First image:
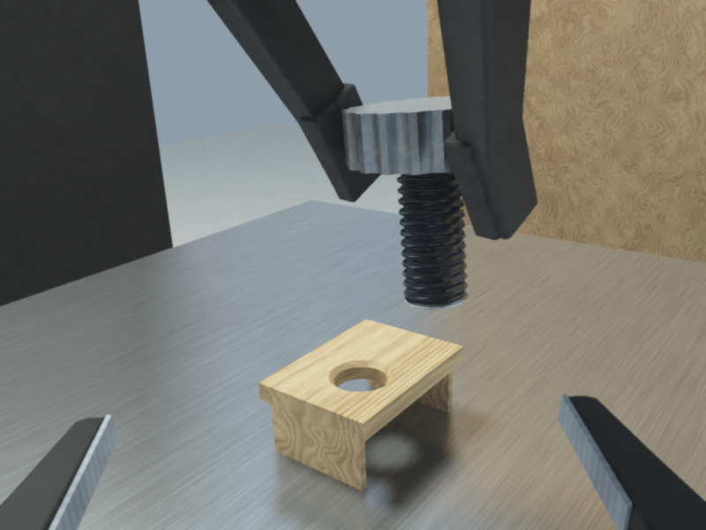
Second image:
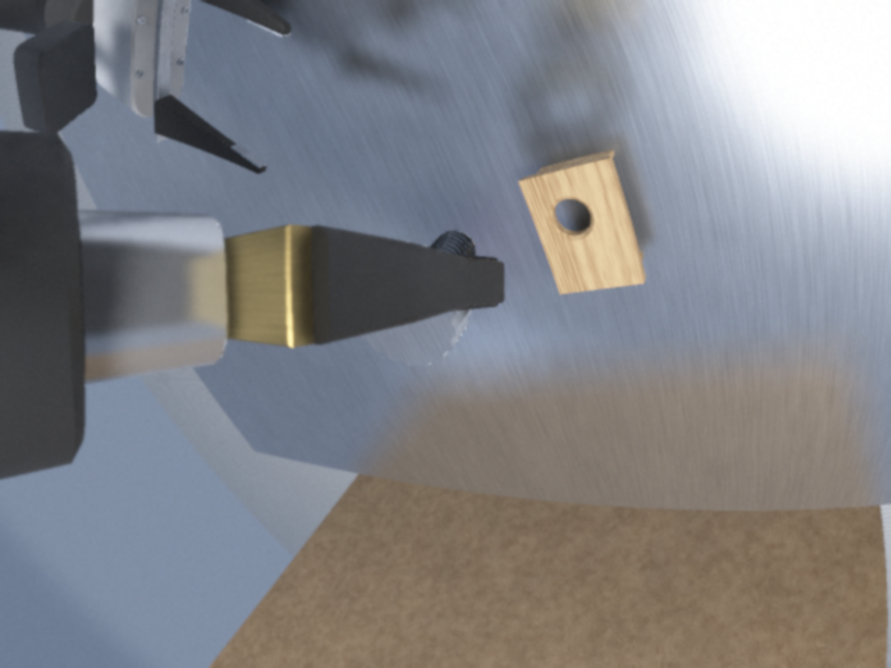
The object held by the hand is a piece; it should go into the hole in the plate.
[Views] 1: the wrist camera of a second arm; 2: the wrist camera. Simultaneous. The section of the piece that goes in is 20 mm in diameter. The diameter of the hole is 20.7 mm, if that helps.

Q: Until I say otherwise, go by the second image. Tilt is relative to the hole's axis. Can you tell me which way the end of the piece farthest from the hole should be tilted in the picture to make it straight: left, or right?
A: Left
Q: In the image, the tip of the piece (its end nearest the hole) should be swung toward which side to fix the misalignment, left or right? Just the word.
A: right
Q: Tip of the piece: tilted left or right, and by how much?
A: Left by 3.4°
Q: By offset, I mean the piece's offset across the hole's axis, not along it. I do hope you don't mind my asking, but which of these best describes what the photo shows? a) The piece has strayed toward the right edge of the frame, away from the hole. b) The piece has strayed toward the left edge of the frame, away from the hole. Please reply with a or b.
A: b
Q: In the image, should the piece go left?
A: No
